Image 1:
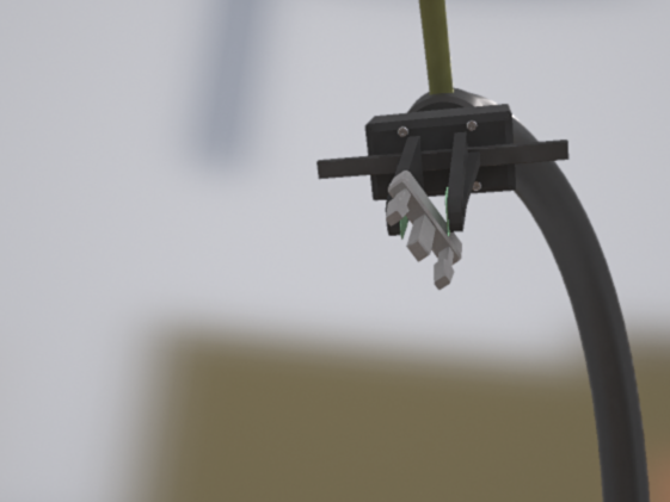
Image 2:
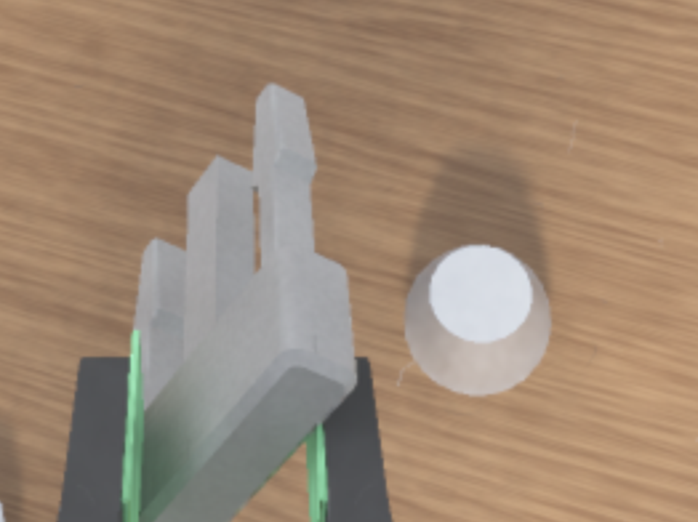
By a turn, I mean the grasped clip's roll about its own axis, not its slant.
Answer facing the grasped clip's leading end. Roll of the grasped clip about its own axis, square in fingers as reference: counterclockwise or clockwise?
counterclockwise

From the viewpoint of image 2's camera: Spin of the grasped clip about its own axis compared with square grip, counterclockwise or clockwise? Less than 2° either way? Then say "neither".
clockwise
